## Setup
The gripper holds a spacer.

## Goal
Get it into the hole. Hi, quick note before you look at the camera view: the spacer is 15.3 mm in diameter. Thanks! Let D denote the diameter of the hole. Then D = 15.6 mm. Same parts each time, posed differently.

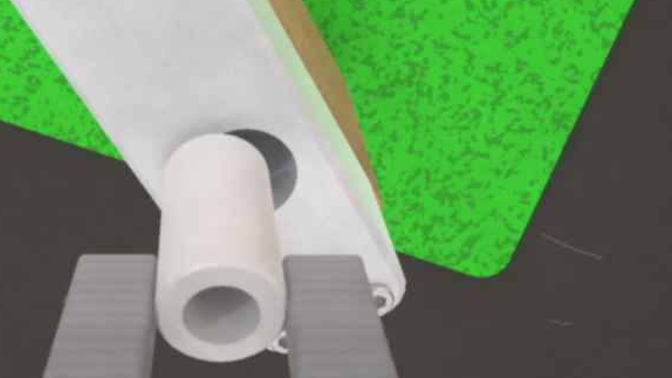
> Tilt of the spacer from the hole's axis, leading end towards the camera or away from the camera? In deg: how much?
towards, 2.8°
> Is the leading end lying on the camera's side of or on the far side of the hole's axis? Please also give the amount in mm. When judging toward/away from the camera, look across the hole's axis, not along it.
camera's side, 0.8 mm
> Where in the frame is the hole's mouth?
(245, 175)
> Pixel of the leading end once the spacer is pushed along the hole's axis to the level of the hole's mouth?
(216, 172)

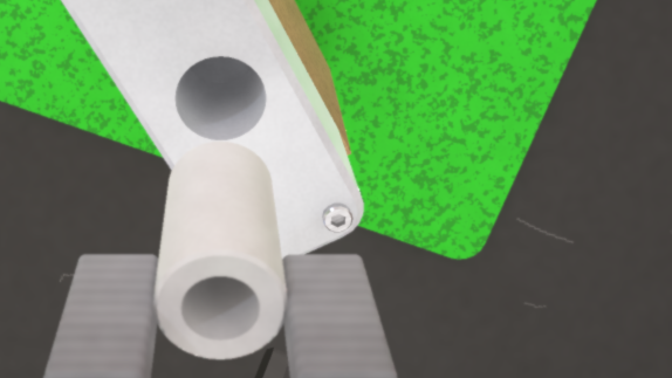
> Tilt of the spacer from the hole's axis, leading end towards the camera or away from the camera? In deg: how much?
0.0°
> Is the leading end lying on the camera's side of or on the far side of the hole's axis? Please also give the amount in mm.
far side, 5.4 mm
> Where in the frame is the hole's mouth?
(220, 99)
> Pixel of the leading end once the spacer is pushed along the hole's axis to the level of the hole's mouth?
(220, 128)

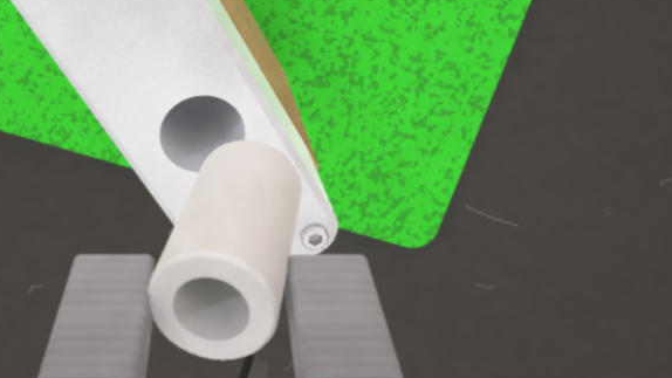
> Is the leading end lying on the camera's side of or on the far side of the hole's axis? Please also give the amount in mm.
camera's side, 3.4 mm
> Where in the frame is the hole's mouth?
(202, 134)
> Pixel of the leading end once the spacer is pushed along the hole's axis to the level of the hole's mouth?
(231, 111)

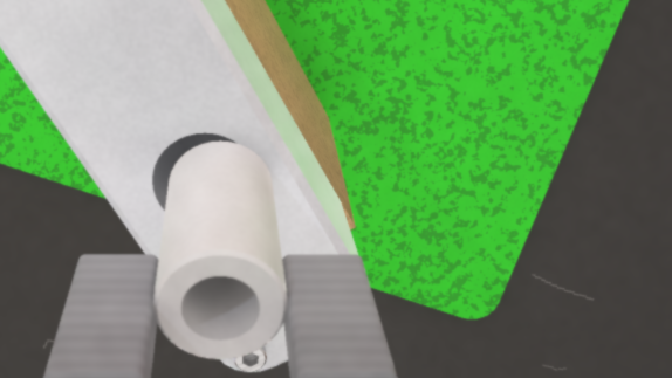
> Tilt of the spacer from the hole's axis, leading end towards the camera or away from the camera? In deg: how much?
towards, 2.3°
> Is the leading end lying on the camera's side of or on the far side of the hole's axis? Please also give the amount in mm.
far side, 0.8 mm
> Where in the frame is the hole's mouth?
(204, 181)
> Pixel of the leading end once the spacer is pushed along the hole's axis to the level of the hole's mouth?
(220, 186)

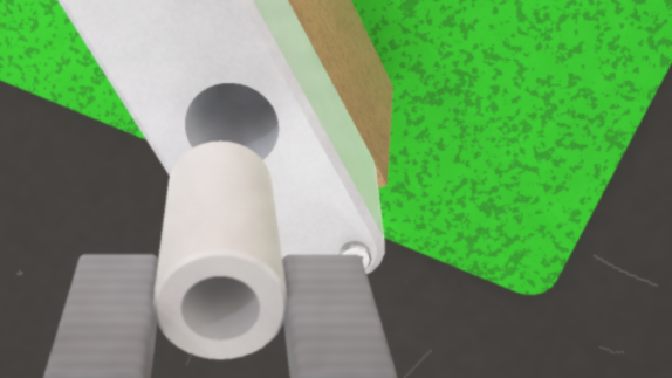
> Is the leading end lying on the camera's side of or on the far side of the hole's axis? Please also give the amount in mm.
far side, 3.1 mm
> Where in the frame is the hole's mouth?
(231, 127)
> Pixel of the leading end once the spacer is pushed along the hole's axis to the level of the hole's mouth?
(232, 144)

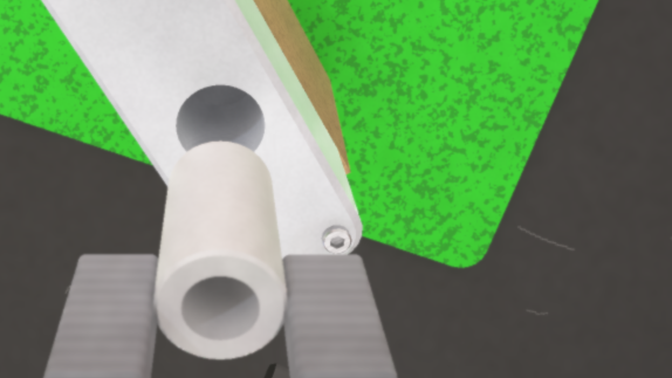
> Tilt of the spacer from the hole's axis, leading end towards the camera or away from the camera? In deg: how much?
0.0°
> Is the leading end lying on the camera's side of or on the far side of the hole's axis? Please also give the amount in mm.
0.0 mm
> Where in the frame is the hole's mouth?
(220, 126)
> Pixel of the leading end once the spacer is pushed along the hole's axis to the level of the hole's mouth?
(220, 126)

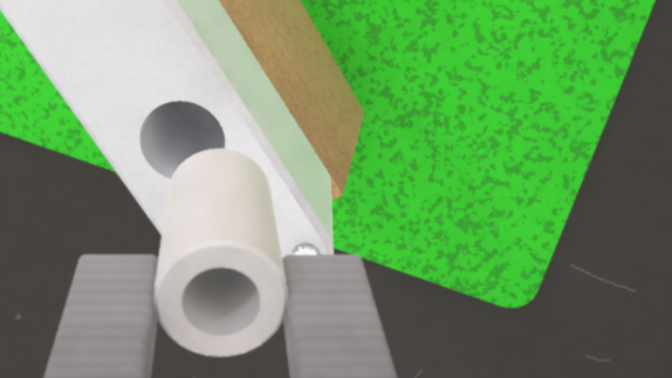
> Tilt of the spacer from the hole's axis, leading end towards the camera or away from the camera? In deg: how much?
away, 3.6°
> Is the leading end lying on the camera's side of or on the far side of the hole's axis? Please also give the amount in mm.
camera's side, 4.0 mm
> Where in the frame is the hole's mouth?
(182, 142)
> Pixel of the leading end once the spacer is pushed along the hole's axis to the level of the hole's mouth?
(235, 139)
